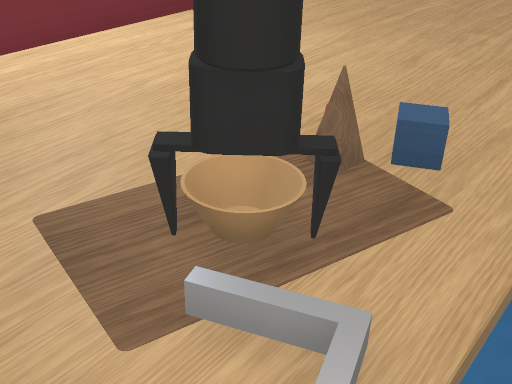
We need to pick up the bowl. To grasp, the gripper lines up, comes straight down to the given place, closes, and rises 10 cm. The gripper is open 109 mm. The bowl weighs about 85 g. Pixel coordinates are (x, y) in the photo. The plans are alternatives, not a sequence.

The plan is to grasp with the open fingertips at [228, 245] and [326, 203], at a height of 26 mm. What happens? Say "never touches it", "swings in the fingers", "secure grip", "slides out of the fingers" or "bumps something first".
slides out of the fingers

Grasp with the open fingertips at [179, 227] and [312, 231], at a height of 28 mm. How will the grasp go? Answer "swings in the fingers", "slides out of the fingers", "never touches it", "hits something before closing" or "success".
slides out of the fingers
